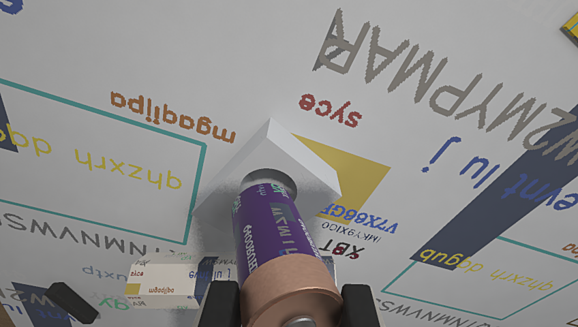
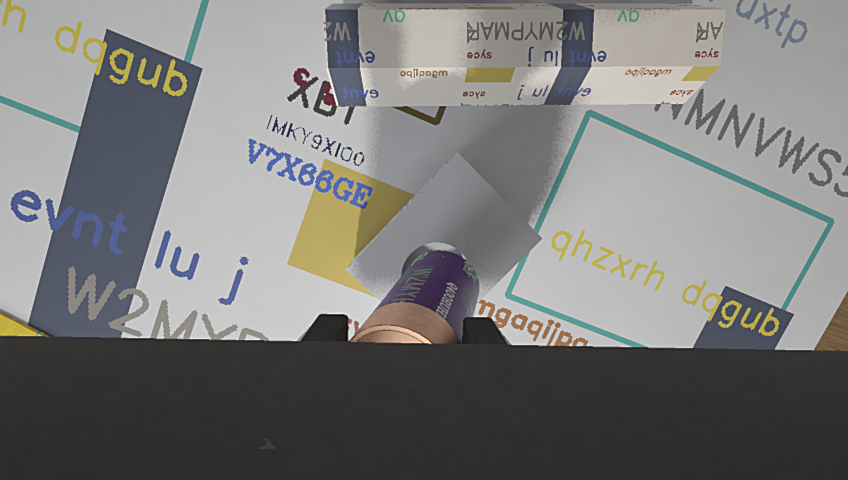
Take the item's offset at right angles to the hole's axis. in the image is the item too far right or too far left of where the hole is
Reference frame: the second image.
too far right

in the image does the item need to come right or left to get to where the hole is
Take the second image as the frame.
left

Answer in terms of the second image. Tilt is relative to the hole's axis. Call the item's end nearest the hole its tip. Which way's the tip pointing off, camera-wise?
Toward the camera.

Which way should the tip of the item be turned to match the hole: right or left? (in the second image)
Left

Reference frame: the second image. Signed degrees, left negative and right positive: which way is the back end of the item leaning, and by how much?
-19°

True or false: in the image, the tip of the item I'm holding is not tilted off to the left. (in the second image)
True
